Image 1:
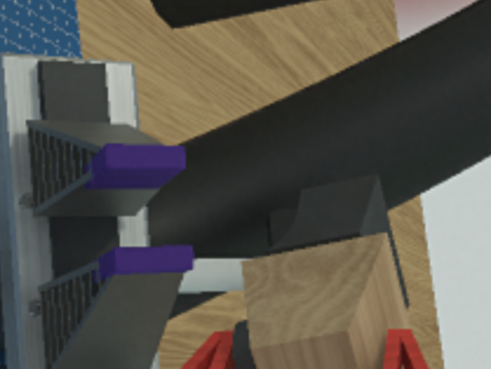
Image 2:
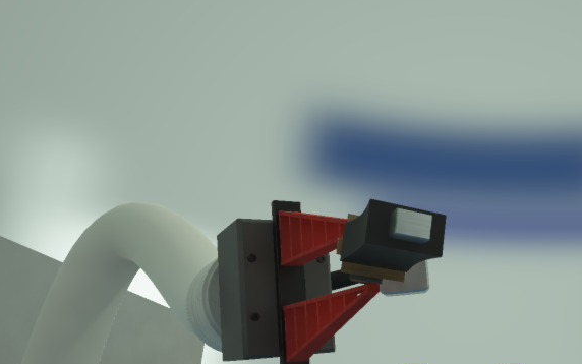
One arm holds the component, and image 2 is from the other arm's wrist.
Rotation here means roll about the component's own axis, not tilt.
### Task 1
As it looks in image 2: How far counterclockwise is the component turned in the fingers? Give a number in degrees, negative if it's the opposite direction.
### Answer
-11

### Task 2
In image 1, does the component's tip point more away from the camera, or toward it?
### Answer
Away
